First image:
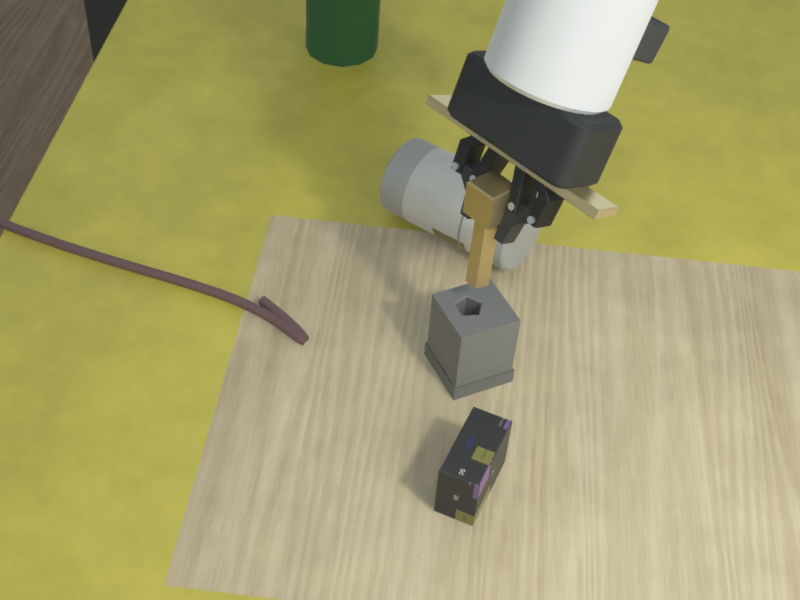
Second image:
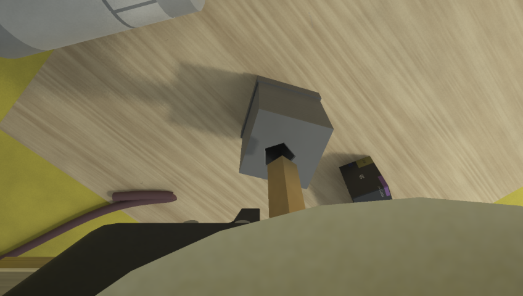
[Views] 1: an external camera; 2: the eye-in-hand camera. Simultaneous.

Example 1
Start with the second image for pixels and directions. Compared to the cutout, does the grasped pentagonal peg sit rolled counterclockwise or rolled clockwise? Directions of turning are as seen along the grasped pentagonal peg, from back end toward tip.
Counterclockwise
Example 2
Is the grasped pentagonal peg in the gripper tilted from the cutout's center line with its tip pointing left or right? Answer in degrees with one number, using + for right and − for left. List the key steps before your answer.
Tip at x=281, y=167
30 mm back along its center line: x=286, y=205
If it were straight, that would be at x=286, y=207
The difference has a component of 0.3 px left
At about 2.47 px/mm, that's 0.3 / 2.47 = 0.1 mm
Its back end leans asin(0.1 / 30) = 0° that way
So: 0
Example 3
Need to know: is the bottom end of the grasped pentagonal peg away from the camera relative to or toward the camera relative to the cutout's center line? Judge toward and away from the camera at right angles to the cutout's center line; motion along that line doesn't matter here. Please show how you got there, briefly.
The second image: tip at x=281, y=167, cutout at x=278, y=156
The first image: tip at x=477, y=281, cutout at x=468, y=306
Let g be the gap along the axis, d the offset away from the second image's camera, and s the offset to the right in the second image
s ≈ 1.0 mm
In the second image it looks 5.5 mm out along the axis: 0.51 g + 0.86 d = 5.5
In the first image it looks 15.2 mm out along the axis: 0.71 g - 0.58 d - 0.39 s = 15.2
Solving: g = 18.3 mm, d = -4.5 mm
So: Toward
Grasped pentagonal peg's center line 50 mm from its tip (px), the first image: x=487, y=217
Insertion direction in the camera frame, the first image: [-0.05, 0.71, 0.70]
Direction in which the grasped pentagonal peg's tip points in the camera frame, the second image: [0.00, -0.45, 0.89]
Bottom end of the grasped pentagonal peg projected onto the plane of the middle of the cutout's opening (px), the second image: x=279, y=149
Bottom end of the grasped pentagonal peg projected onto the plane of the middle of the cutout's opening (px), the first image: x=474, y=303
